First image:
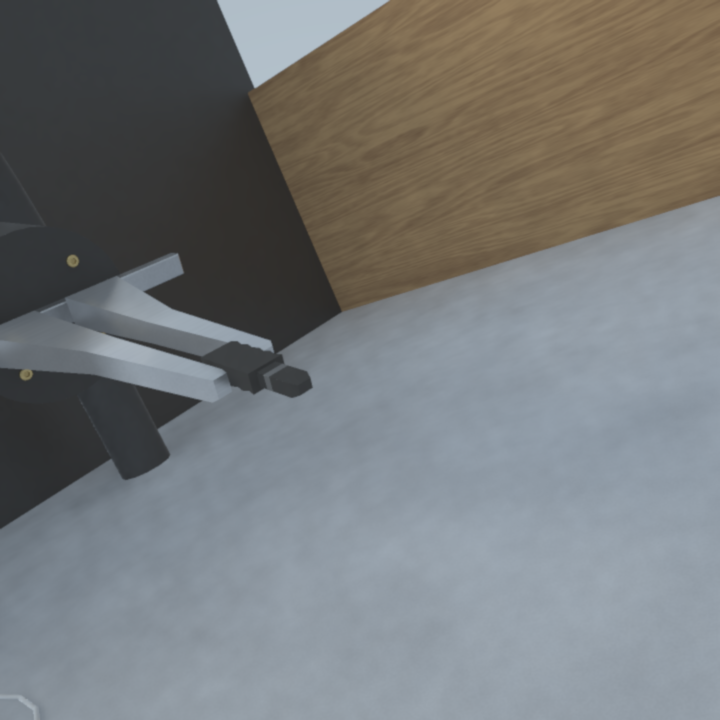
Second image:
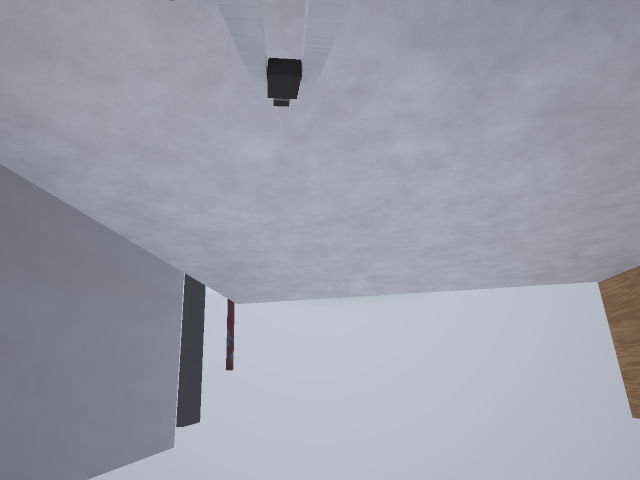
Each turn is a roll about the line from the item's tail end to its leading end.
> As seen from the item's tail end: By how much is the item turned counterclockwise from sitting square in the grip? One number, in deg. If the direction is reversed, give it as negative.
0
